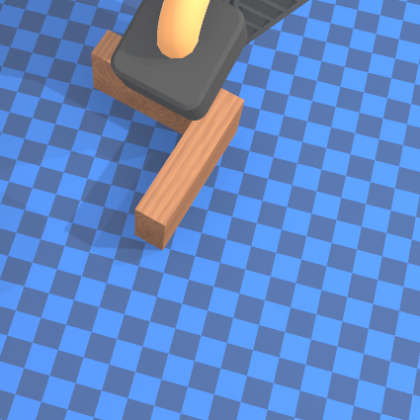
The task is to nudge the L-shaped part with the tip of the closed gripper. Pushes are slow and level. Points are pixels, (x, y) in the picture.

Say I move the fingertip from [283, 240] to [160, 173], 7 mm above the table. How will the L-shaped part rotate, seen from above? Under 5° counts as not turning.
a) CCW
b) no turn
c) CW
c
